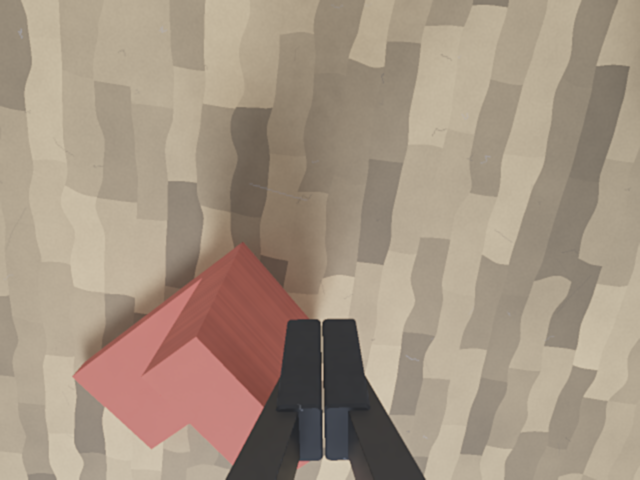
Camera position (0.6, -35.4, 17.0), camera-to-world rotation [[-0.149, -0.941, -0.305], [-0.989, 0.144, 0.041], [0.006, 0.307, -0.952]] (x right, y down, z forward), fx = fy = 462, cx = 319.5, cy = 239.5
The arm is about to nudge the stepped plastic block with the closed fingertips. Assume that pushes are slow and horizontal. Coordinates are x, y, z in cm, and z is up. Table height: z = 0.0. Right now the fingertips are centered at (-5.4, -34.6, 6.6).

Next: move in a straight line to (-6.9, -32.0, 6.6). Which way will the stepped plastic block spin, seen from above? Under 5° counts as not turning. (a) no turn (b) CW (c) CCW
a

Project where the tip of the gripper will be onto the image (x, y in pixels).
(234, 402)

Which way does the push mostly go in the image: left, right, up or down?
left

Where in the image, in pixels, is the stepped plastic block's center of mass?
(221, 351)

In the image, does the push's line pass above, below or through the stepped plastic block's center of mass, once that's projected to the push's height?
Through it
